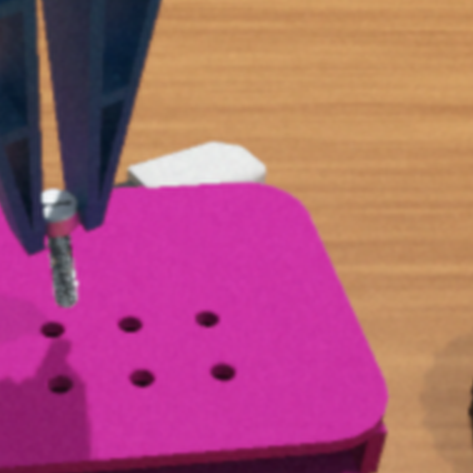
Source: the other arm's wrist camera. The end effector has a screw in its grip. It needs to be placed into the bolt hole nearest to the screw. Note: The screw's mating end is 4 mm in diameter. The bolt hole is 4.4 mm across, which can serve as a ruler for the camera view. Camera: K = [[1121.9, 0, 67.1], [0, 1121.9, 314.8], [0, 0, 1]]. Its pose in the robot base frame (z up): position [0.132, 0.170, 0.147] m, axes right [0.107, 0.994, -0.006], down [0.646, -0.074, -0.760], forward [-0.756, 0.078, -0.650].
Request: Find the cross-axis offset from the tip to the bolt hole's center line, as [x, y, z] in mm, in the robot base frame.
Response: [-0.8, -2.4, 0.0]
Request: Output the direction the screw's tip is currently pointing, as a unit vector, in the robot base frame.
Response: [-0.10, 0.09, -0.99]
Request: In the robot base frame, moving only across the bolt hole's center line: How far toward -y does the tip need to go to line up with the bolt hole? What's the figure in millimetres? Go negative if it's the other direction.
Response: 2.4
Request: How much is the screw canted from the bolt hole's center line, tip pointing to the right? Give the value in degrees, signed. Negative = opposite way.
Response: 4
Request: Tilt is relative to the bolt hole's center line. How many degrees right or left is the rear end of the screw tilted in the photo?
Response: 4° left.
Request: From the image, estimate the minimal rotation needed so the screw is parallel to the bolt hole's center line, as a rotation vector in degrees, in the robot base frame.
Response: [-5, -6, 0]
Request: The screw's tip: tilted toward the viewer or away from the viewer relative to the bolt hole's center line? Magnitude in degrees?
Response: 6 degrees away
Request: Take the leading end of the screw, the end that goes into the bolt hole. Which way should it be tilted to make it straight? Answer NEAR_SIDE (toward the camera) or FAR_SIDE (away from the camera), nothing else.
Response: NEAR_SIDE
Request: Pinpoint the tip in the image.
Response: (66,300)
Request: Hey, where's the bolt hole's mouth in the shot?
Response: (52,329)
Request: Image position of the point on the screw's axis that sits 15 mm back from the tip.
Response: (58,236)
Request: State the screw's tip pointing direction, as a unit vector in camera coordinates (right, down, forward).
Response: [0.08, 0.68, 0.73]
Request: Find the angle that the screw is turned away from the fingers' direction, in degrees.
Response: 6
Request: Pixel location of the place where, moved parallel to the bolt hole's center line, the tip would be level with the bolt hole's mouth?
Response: (66,331)
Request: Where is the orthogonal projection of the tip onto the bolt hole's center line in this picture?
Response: (51,298)
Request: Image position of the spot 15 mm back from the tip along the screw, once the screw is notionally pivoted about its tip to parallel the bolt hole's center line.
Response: (65,230)
